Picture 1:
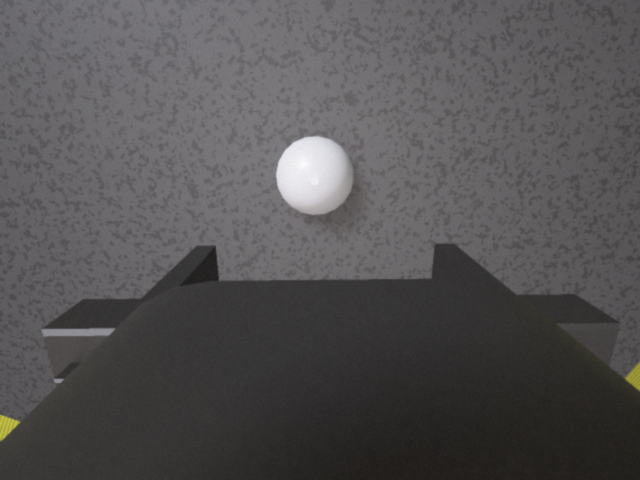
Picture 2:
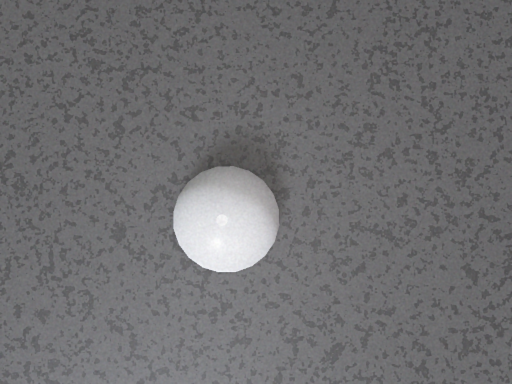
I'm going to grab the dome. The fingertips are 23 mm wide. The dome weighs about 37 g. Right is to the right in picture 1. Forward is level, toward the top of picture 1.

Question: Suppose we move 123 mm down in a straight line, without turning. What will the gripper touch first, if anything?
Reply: Nothing
